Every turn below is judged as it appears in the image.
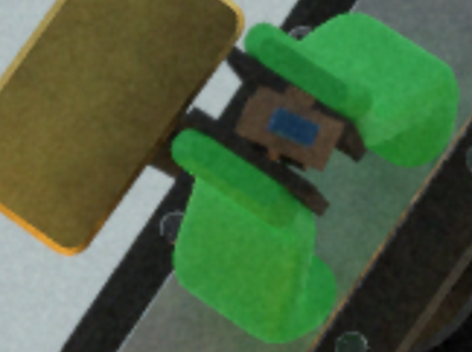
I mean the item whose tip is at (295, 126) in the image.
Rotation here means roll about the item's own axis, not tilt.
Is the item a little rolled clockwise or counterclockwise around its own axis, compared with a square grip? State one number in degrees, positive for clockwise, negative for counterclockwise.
-10

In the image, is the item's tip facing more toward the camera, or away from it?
toward
